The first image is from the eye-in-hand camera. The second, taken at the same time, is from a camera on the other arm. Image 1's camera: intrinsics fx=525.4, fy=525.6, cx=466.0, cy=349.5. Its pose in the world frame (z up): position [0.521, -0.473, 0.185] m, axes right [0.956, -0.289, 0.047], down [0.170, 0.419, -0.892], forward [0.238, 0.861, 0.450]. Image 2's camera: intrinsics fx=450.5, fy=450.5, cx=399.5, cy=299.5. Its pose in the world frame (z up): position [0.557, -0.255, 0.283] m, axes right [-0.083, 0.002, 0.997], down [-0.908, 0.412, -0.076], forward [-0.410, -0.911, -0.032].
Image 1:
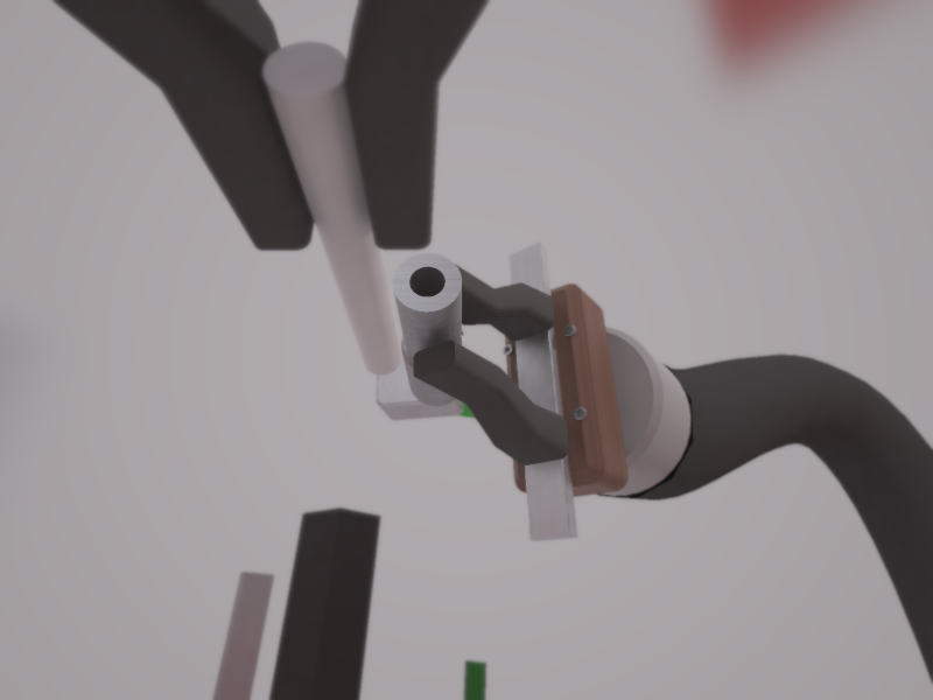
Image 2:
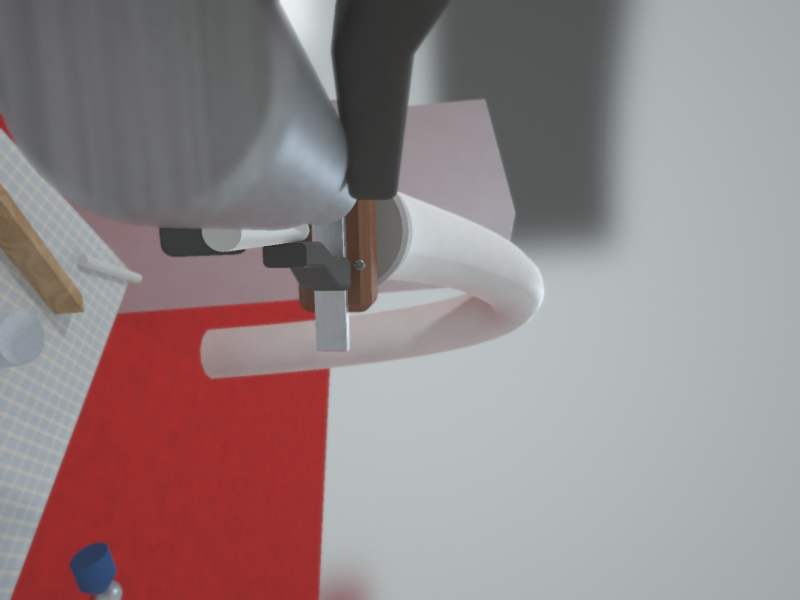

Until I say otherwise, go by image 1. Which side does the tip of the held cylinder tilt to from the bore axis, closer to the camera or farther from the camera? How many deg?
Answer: Closer, 1°
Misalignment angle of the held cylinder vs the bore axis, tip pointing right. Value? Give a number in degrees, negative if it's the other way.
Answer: -1
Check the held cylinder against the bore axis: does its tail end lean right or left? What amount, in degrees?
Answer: Right, 1°
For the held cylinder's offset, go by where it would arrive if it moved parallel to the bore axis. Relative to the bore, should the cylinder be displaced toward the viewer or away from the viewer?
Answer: Away from the viewer
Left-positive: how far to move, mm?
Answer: -14.6 mm
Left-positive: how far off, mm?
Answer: 14.6 mm
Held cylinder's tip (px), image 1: (382, 357)
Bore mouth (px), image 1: (427, 281)
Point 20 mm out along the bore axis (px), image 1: (422, 234)
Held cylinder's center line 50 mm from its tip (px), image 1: (346, 219)
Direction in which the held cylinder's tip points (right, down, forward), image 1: [-0.03, 0.44, 0.90]
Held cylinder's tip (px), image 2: (221, 231)
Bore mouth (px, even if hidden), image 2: (318, 183)
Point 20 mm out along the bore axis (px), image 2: (331, 191)
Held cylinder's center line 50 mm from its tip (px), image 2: (280, 230)
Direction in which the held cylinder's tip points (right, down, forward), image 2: [-0.01, 0.16, -0.99]
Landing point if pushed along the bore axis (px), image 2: (216, 231)
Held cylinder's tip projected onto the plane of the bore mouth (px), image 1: (384, 363)
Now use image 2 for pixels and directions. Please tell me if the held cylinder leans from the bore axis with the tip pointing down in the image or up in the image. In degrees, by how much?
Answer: Down, 1°
